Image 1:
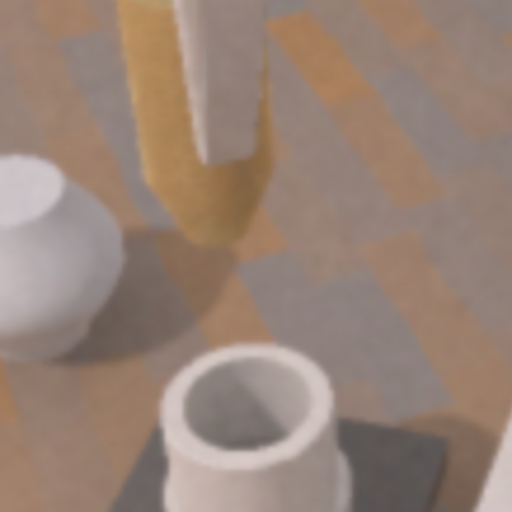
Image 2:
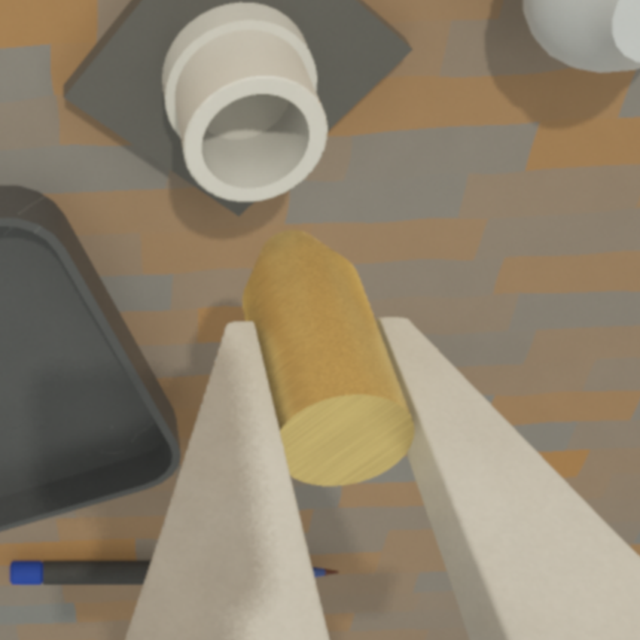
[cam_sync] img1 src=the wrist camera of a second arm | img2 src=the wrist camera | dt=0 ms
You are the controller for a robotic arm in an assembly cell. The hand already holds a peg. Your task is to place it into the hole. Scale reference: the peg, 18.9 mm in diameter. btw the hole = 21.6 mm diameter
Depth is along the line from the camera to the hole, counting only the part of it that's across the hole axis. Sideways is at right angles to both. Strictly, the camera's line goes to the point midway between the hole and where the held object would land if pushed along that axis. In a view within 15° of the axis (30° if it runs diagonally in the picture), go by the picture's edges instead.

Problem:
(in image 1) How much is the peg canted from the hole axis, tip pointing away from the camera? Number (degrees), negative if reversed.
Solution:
-0.2

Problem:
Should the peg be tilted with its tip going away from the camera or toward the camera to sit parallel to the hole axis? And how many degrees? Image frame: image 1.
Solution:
away, 0.2°

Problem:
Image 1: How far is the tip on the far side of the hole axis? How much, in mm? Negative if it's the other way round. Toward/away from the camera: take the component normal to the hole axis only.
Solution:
-0.5

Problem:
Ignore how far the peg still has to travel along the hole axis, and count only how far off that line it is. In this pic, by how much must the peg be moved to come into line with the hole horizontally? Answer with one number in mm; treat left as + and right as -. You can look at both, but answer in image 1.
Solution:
-1.1 mm

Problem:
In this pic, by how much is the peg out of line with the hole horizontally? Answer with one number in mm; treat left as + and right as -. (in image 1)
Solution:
+1.1 mm
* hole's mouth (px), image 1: [247, 402]
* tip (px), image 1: [217, 226]
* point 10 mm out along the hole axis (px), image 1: [241, 359]
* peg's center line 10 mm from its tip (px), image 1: [210, 172]
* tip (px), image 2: [288, 253]
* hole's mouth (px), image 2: [255, 142]
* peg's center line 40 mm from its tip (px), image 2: [339, 427]
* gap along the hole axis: 38.5 mm
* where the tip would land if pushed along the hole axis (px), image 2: [254, 137]
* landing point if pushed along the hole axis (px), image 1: [241, 406]
